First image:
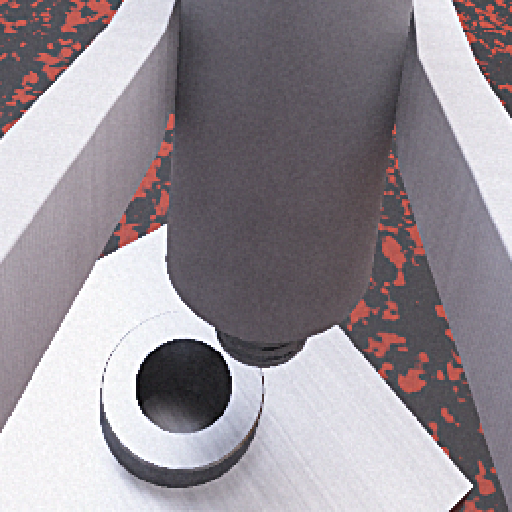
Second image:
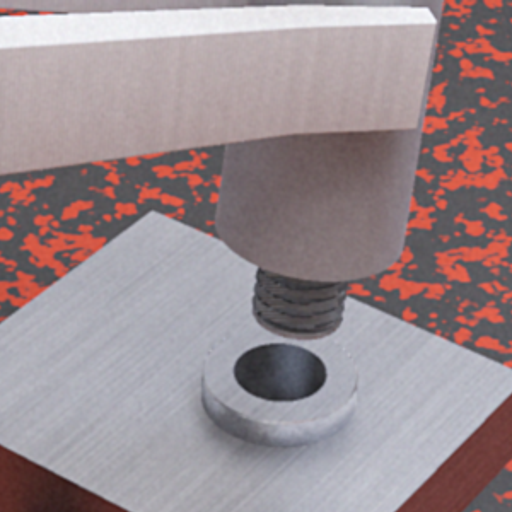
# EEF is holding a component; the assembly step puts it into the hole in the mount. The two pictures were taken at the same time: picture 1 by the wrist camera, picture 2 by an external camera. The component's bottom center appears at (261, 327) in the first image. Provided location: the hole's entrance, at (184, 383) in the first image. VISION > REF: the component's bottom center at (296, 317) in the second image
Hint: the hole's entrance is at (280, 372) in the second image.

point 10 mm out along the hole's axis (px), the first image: (189, 351)
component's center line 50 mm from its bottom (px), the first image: (288, 76)
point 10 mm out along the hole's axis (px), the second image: (282, 328)
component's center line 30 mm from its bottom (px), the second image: (320, 160)
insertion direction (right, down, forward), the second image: [-0.04, 0.74, 0.67]
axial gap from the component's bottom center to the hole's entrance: 20.8 mm
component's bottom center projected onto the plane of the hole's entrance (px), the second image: (290, 410)
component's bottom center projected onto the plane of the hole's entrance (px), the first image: (245, 396)
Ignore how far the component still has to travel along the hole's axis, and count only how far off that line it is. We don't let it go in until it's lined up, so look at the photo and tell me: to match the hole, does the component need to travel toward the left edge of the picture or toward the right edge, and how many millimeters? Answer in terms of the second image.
Toward the left edge, 2.2 mm
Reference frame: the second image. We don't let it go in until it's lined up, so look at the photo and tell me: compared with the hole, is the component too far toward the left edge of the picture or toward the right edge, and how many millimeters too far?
Toward the right edge, 2.2 mm
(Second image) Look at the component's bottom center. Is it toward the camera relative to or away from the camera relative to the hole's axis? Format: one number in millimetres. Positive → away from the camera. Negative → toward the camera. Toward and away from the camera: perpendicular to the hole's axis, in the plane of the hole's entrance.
-10.7
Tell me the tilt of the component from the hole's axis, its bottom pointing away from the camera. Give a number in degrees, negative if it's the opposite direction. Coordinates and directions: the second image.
-5.7
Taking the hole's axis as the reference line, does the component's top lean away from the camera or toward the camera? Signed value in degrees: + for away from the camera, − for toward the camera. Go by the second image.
+5.7
